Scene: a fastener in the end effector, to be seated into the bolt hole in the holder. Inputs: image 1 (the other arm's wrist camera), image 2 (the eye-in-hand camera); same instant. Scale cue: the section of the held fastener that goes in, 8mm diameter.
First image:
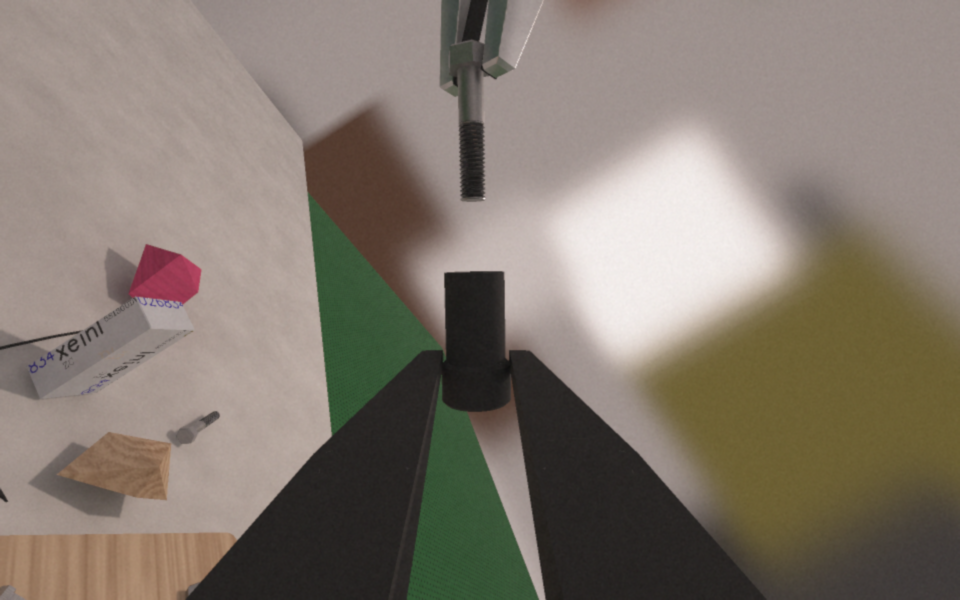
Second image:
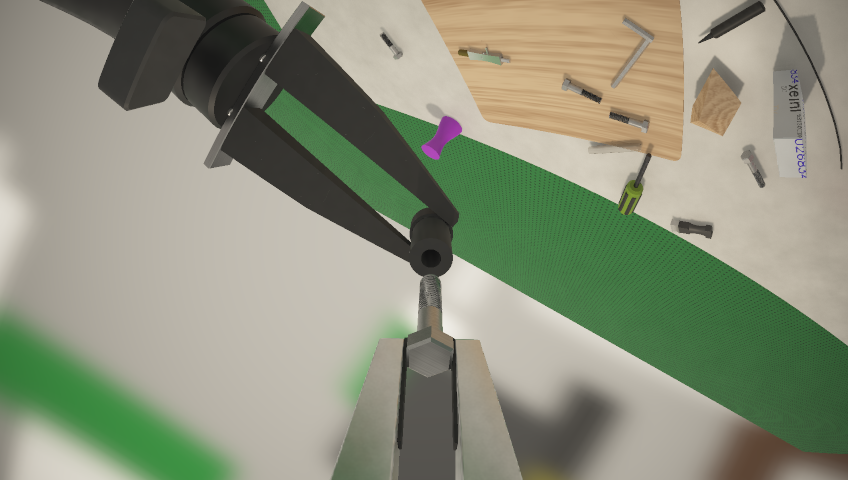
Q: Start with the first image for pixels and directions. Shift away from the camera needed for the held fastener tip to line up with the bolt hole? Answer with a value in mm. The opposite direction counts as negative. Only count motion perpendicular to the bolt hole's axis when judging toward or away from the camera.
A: 0.0

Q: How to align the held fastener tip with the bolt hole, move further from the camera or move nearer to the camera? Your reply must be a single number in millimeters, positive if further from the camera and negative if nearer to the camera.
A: 0.0

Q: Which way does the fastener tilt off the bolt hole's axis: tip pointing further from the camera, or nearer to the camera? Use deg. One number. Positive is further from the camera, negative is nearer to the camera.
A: 0
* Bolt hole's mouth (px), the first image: [474, 272]
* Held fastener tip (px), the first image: [472, 200]
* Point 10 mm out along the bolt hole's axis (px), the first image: [473, 239]
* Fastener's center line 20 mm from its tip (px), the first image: [471, 132]
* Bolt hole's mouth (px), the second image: [430, 258]
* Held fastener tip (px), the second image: [430, 283]
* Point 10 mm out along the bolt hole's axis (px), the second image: [430, 269]
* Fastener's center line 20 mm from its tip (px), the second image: [430, 312]
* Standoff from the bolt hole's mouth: 21.7 mm
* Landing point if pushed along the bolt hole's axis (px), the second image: [430, 258]
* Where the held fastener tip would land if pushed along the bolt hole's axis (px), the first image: [474, 272]
